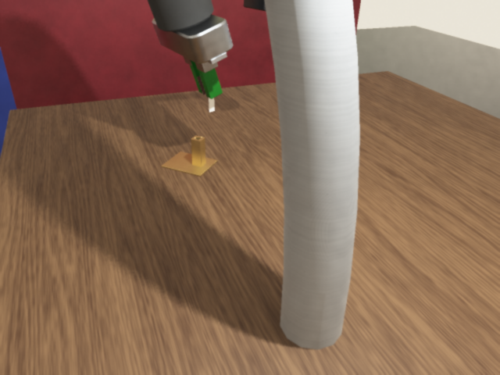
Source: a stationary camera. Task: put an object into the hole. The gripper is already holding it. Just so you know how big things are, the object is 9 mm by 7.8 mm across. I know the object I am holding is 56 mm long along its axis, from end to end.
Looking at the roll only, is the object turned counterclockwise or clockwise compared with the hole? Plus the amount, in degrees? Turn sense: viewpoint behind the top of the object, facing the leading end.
Hard to tell from this view: somewhere between 45 degrees clockwise and 30 degrees counterclockwise. A closer look or another angle would help.

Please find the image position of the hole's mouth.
(198, 138)

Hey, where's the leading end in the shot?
(211, 111)

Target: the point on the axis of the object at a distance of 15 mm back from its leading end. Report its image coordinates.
(210, 101)

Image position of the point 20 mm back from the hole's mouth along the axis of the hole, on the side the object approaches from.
(197, 125)

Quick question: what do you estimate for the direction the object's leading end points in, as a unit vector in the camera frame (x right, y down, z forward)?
[-0.02, 0.78, 0.63]

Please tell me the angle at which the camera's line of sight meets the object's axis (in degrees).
61 degrees

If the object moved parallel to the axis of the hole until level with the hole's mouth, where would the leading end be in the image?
(211, 129)
